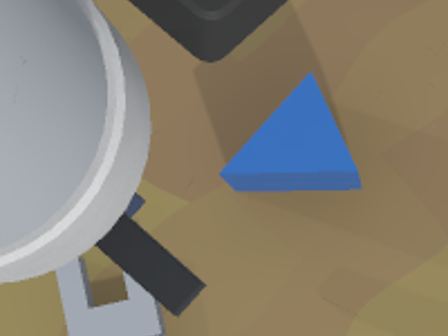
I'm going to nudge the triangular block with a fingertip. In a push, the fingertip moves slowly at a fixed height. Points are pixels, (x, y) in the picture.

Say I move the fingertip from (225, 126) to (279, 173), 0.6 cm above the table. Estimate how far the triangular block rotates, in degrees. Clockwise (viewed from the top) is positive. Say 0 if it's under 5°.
-35
